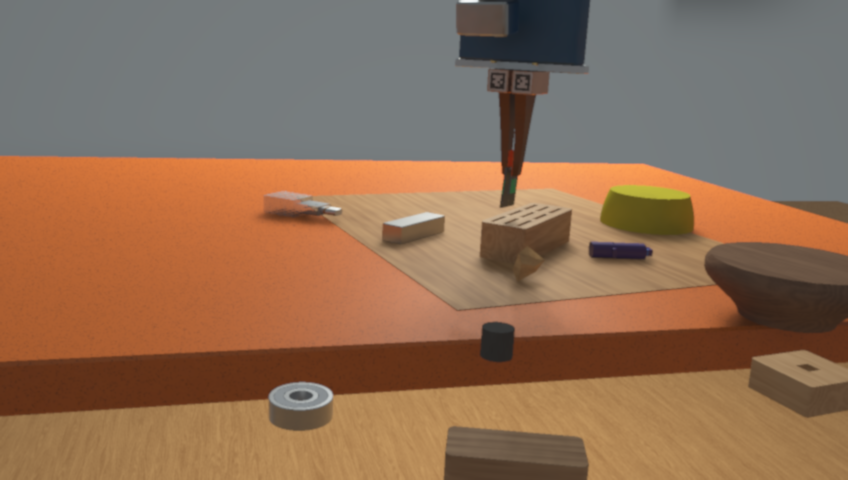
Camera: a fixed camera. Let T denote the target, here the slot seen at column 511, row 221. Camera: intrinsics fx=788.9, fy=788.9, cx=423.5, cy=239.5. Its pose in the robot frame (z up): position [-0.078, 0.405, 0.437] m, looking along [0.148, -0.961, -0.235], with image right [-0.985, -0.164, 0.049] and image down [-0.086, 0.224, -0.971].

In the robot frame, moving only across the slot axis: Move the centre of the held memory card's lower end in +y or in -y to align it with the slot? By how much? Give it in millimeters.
Hard to tell from this view: probably between 2.0 mm +y and 18.0 mm +y. I'd look again from closer, or from another side.
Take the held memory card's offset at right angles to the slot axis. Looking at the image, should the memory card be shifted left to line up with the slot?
No
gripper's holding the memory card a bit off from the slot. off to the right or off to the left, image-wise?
to the left
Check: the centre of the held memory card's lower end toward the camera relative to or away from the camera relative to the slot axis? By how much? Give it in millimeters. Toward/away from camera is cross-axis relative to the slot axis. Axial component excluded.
Unclear from this view: somewhere between 1.0 mm toward and 16.0 mm away. A closer look or another angle would help.
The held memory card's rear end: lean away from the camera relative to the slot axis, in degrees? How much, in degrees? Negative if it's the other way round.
2
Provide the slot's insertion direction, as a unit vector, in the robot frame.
[0.00, 0.00, -1.00]
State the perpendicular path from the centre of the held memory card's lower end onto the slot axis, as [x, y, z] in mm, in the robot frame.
[-4.5, 4.4, 0.0]
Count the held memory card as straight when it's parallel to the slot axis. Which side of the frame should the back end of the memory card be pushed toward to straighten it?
Left
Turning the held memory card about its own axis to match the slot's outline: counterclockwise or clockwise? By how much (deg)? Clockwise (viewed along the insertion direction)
0°
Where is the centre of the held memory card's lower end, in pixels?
[506, 206]
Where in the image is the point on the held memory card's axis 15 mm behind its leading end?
[509, 187]
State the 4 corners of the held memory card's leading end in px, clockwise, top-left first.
[499, 207], [511, 204], [514, 205], [501, 208]
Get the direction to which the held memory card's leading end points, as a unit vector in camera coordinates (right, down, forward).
[-0.11, 0.97, 0.22]
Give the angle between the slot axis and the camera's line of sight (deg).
78
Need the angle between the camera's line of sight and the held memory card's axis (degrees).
81
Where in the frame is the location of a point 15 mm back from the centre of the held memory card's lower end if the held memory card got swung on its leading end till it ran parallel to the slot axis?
[508, 187]
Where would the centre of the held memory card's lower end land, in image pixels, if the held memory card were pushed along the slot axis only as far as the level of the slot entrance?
[505, 219]
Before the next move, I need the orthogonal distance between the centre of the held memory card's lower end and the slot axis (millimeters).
6.3
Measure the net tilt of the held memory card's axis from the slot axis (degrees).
4
